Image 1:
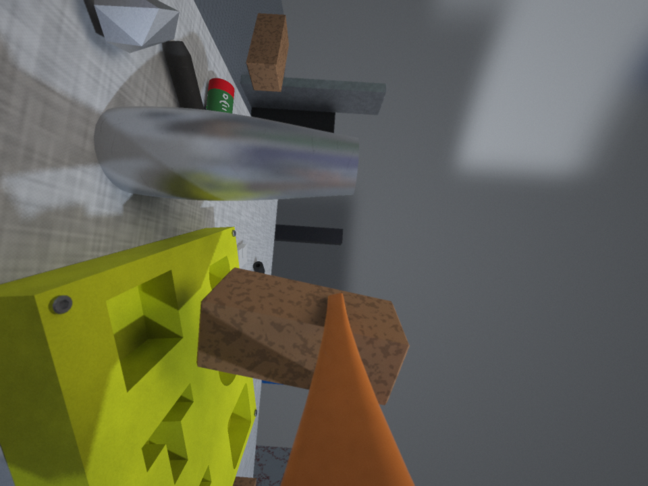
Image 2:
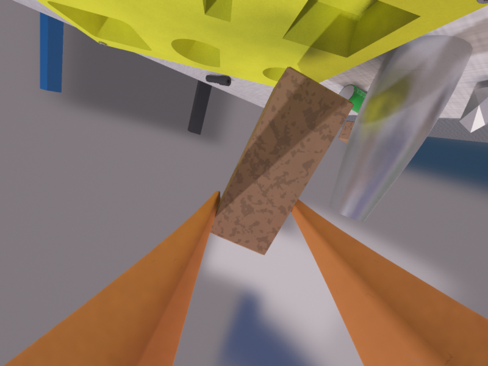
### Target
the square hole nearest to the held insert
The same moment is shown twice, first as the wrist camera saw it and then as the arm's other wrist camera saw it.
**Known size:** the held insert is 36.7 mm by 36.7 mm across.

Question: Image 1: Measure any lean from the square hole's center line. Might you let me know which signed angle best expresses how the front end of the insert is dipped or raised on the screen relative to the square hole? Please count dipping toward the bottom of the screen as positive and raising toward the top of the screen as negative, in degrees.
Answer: -14°

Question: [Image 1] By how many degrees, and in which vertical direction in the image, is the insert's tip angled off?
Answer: 14° up

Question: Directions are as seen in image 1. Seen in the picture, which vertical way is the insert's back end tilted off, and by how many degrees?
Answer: Down, 14°

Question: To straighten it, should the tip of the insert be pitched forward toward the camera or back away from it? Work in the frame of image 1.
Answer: The tip should be pitched back away from the camera.

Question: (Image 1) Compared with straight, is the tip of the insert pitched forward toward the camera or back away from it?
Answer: The tip is pitched forward toward the camera.

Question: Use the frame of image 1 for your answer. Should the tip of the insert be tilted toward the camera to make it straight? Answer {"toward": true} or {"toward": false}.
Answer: {"toward": false}

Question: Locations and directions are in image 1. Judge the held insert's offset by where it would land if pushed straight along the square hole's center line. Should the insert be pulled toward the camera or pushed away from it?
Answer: pulled

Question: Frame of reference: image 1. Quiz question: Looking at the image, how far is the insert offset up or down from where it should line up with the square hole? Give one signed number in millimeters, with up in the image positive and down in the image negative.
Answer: +4.2 mm

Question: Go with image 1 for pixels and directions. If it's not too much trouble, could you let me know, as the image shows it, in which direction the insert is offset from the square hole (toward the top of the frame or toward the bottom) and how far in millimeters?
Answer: Toward the top of the frame, 4.2 mm

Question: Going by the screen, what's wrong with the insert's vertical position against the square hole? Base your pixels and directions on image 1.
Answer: It's high
